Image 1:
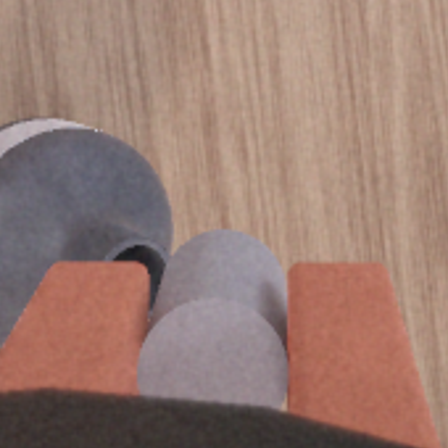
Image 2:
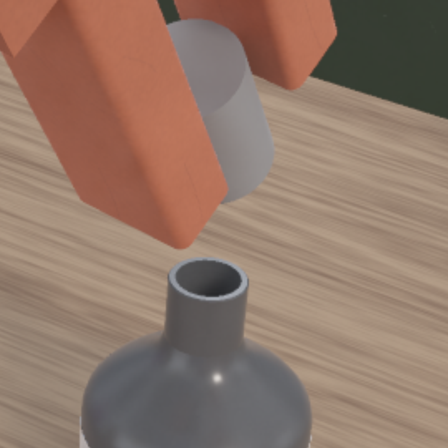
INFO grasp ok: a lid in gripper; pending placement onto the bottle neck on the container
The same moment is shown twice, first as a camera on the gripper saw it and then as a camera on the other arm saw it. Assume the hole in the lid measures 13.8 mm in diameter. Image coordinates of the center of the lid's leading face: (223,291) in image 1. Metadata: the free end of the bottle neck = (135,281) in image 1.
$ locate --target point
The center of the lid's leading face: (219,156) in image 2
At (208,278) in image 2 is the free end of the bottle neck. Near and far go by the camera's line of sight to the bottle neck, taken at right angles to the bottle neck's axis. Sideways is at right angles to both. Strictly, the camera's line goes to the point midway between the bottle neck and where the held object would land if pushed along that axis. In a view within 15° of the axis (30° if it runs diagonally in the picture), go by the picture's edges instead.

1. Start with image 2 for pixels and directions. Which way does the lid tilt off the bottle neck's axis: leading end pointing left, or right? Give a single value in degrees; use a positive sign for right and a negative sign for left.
+14
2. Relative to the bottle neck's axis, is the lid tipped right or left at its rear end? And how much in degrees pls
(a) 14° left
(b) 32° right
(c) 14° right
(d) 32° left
a
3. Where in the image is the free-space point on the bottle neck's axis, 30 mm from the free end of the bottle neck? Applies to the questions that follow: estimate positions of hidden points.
(223,106)
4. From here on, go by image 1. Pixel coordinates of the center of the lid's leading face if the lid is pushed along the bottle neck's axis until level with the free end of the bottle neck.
(160,259)
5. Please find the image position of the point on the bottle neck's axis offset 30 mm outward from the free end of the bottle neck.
(240,342)
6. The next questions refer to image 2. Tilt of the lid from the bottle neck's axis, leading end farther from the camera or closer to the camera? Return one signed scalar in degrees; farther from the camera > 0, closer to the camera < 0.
+30
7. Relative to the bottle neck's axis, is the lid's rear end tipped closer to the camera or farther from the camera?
Closer
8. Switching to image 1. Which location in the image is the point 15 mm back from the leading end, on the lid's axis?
(217,339)
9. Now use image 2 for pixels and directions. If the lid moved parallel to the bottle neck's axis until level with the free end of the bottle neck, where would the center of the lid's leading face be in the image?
(210,261)
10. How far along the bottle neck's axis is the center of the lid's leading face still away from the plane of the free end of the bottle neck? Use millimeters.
19 mm
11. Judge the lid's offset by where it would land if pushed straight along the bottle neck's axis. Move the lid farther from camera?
No
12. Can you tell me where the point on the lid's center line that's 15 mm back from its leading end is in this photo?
(199,103)
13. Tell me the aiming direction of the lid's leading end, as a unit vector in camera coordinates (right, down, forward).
[0.21, 0.42, 0.89]
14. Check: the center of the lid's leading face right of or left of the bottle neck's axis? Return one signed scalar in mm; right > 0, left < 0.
0
